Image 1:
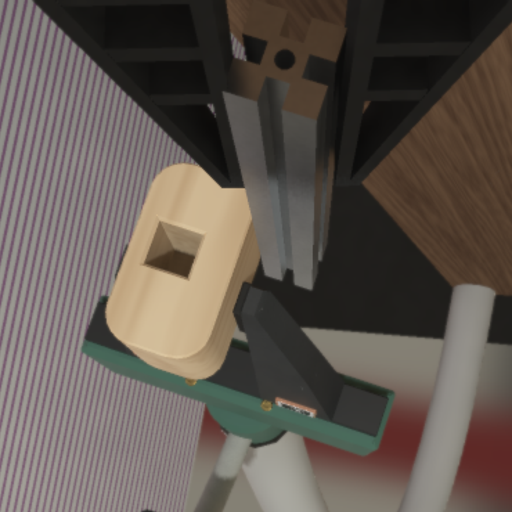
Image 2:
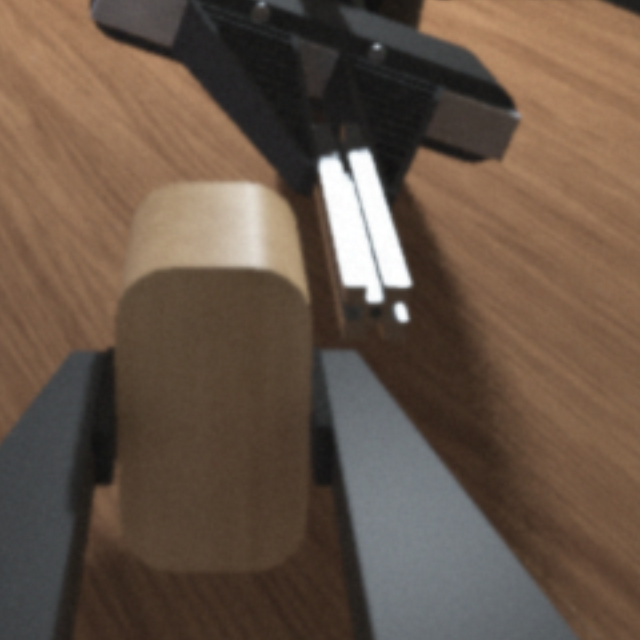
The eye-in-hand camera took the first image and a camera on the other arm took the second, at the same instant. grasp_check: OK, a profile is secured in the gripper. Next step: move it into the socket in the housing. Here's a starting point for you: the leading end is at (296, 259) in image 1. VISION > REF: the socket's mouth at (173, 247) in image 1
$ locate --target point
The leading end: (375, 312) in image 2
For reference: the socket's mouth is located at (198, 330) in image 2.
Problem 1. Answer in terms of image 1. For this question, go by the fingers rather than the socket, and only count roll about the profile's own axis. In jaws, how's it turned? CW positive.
+19°
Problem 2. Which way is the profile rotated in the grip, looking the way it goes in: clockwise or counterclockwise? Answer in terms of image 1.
clockwise
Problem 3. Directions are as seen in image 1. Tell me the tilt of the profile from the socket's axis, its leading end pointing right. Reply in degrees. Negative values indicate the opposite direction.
2
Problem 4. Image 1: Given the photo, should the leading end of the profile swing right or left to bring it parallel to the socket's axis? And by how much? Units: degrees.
2° left
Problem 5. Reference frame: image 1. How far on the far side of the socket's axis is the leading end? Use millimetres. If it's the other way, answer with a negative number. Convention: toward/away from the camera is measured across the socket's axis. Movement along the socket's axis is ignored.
-13.5
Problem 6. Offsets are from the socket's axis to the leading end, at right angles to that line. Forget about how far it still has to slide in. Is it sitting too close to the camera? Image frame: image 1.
Yes
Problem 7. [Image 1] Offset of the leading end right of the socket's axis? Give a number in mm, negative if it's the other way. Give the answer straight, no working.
24.5
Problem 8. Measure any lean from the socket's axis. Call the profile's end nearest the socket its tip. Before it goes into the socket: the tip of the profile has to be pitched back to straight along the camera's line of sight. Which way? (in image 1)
Toward the lens
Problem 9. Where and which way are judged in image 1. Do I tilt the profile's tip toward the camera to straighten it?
Yes.
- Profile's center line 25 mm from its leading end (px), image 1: (293, 217)
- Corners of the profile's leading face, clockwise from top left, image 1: (280, 229), (326, 244), (311, 290), (265, 275)
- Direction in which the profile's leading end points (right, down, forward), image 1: [0.02, 0.05, 1.00]
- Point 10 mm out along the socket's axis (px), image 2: (198, 300)
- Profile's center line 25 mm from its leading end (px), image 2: (358, 242)
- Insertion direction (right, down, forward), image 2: [0.00, 0.31, -0.95]
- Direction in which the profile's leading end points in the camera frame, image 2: [0.00, 0.36, -0.93]
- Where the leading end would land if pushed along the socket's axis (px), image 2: (385, 345)
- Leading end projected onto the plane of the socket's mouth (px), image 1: (296, 276)
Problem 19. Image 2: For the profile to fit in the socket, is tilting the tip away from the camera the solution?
No
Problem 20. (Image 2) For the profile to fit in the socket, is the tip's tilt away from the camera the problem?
Yes
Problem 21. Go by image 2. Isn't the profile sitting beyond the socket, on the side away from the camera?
Yes
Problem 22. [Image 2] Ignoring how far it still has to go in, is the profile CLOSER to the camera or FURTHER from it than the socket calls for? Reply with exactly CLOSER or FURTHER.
FURTHER
